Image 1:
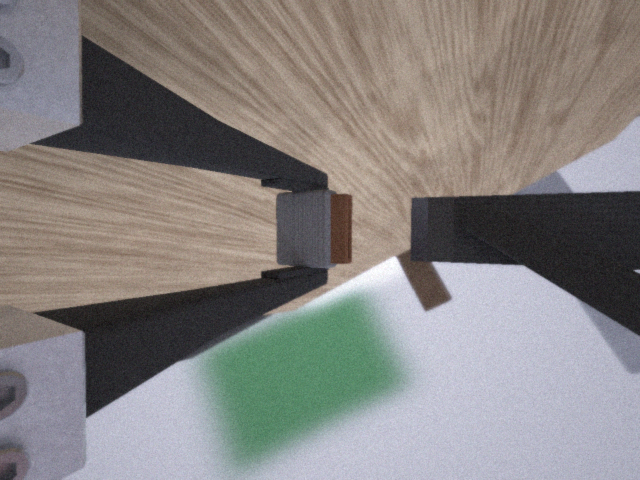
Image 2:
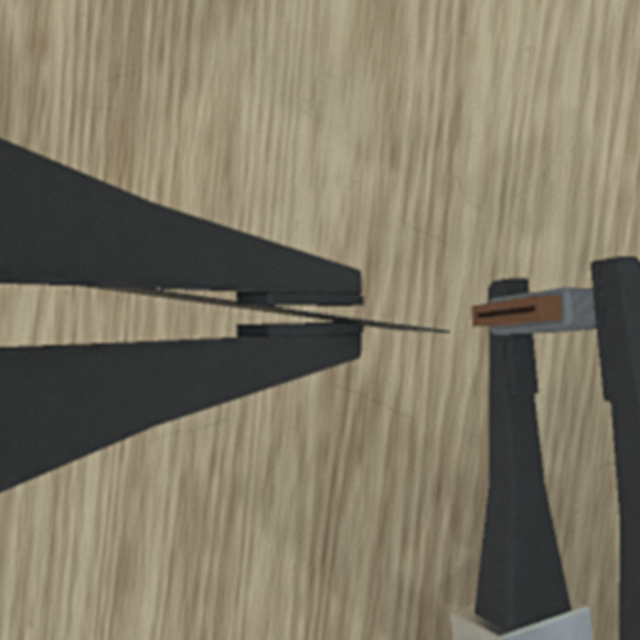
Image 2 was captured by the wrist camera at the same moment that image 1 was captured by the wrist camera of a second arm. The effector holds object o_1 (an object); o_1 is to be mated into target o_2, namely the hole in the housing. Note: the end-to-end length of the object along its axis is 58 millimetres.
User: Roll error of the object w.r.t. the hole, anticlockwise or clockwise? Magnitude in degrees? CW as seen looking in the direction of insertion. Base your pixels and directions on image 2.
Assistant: 5° clockwise
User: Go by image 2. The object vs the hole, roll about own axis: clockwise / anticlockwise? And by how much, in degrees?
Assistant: 5° clockwise
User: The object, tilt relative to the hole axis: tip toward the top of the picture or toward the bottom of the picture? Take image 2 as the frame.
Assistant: down
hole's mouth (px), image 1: [349, 228]
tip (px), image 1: [410, 229]
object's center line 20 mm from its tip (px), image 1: [501, 229]
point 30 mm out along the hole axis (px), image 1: [462, 229]
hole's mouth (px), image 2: [503, 312]
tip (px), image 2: [423, 330]
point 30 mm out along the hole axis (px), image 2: [365, 312]
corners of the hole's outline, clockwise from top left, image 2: [475, 312], [533, 304], [534, 311], [475, 318]
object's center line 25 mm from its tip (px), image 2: [294, 312]
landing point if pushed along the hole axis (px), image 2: [504, 329]
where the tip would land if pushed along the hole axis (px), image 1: [344, 229]
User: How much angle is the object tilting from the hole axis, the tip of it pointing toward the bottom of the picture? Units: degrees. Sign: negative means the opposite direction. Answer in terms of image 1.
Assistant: 0
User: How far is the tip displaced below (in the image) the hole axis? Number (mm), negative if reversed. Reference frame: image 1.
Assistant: 0
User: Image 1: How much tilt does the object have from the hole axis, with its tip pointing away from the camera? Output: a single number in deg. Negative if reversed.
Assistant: -8
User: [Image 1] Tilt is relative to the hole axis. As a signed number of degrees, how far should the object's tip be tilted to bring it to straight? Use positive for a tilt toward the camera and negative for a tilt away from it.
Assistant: -8°
